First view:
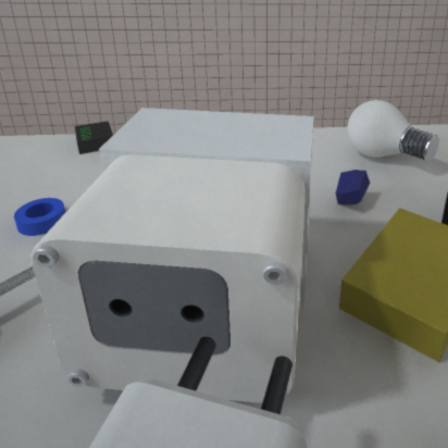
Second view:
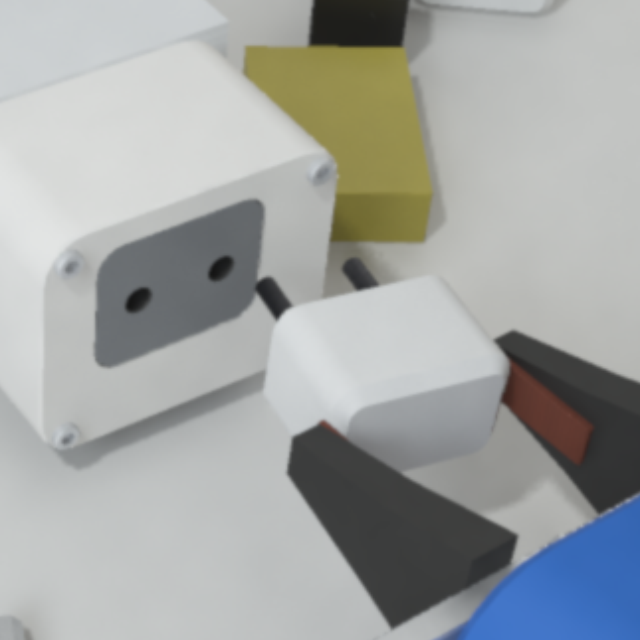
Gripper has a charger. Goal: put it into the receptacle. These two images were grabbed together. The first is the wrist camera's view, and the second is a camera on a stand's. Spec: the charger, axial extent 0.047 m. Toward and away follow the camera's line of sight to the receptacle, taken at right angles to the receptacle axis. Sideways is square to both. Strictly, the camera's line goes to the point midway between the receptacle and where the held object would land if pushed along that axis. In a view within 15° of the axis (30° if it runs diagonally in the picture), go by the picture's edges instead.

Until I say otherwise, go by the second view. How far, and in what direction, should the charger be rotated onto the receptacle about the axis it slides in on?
2.1 degrees counterclockwise
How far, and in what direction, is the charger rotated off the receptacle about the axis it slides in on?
2.1 degrees clockwise
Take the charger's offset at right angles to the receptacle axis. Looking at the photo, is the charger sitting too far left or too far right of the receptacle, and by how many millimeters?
Too far right, 19.0 mm
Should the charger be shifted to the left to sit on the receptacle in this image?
Yes
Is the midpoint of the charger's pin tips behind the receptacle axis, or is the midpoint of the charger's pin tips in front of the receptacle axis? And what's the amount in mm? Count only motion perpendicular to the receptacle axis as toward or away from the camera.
Behind, 15.9 mm
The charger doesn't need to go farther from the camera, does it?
No, it doesn't.
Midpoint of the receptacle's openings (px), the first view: (156, 310)
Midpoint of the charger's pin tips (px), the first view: (245, 351)
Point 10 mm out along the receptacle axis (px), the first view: (141, 344)
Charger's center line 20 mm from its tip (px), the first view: (213, 438)
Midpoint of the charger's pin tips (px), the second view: (307, 274)
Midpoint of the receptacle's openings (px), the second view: (180, 284)
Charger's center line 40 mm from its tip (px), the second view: (403, 406)
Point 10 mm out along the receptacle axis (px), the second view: (208, 314)
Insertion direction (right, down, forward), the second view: [-0.51, -0.61, 0.60]
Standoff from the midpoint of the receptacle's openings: 7.9 mm
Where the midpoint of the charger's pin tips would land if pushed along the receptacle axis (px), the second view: (284, 251)
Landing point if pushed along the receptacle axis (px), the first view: (251, 323)
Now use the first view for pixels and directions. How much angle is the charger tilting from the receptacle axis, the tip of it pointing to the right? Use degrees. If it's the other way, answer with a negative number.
8.3
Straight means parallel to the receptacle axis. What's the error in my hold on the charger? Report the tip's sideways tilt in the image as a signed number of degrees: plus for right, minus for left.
8.3°
